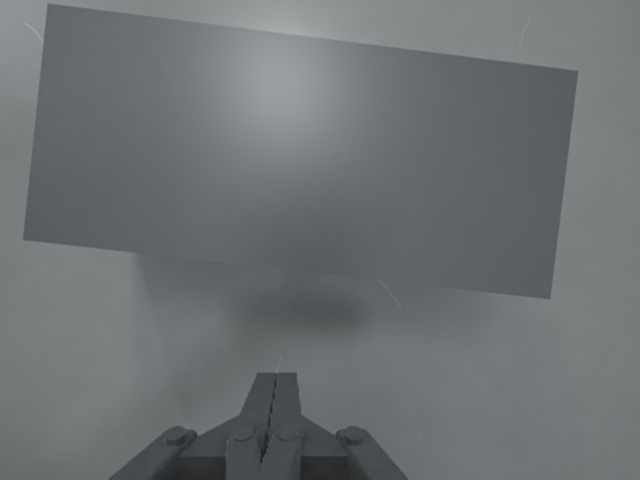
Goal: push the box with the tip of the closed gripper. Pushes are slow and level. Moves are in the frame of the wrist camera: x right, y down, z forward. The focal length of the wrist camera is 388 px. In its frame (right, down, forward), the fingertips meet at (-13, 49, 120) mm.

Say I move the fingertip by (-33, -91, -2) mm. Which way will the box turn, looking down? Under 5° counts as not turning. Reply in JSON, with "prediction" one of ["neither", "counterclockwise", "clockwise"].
{"prediction": "clockwise"}
